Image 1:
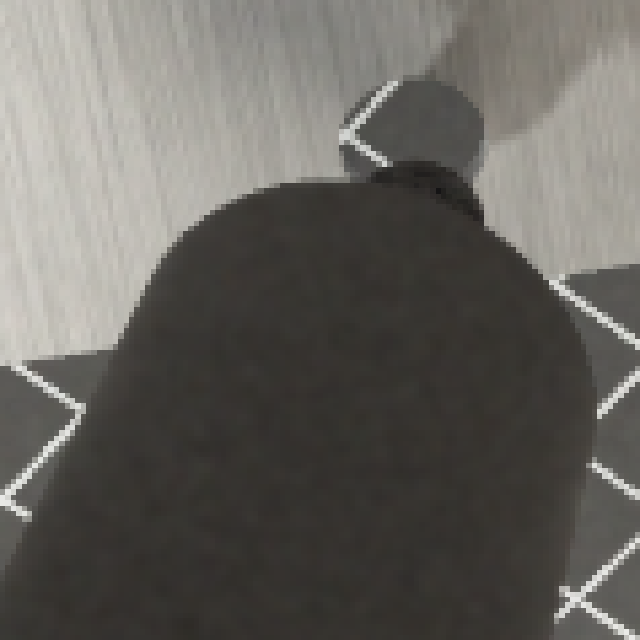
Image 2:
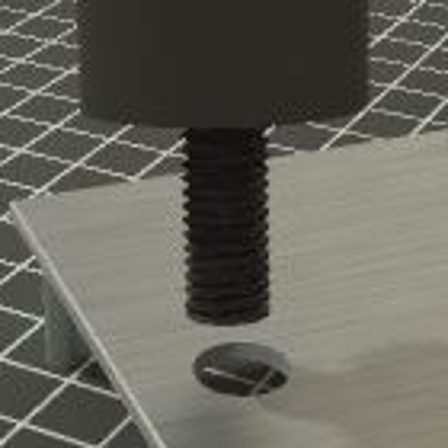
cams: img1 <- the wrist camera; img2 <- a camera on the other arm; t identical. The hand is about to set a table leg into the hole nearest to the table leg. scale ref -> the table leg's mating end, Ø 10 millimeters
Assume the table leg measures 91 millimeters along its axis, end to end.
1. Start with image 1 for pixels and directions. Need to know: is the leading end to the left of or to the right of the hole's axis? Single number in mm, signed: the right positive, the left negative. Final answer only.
0
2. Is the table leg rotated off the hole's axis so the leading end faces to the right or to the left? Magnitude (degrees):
right, 15°
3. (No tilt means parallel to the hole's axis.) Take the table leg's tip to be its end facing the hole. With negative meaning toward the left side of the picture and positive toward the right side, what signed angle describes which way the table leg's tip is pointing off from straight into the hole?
+15°
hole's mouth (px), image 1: (413, 144)
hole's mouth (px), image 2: (242, 368)
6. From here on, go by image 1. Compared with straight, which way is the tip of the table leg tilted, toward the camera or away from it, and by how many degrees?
Away from the camera, 4°
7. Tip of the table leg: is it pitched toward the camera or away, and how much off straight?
Away, 4°
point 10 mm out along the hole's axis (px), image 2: (243, 293)
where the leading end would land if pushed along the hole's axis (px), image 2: (226, 369)
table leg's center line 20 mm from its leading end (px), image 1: (370, 358)
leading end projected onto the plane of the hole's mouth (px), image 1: (412, 164)
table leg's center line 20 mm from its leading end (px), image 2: (224, 140)
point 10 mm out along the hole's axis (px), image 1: (425, 212)
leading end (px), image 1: (421, 215)
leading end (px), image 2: (227, 314)
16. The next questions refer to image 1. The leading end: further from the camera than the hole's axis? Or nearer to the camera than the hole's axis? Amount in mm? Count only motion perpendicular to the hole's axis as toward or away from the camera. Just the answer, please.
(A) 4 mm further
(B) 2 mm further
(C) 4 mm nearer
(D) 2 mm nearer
B
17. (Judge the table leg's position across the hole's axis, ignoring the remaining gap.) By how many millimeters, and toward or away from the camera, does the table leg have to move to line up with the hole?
2 mm toward the camera.
